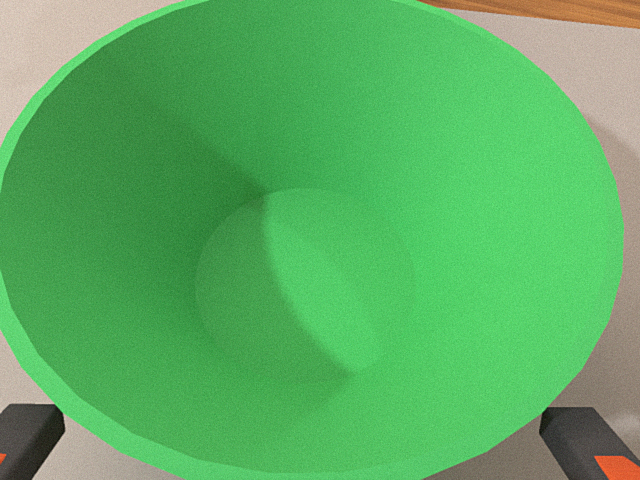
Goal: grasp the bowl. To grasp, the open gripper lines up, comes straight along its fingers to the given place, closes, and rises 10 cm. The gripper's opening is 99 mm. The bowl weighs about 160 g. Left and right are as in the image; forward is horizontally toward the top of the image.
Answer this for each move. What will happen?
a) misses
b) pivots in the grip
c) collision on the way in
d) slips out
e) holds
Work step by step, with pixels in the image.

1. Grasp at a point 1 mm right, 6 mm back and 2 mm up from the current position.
Open fingertips: [56, 448] and [554, 450]
Their height above the table: 51 mm
Way in: clear.
The fingers overlap it by 12 mm from their tips.
They meet a corner or a slope.
That's too steep for friction to hold.
Answer: d
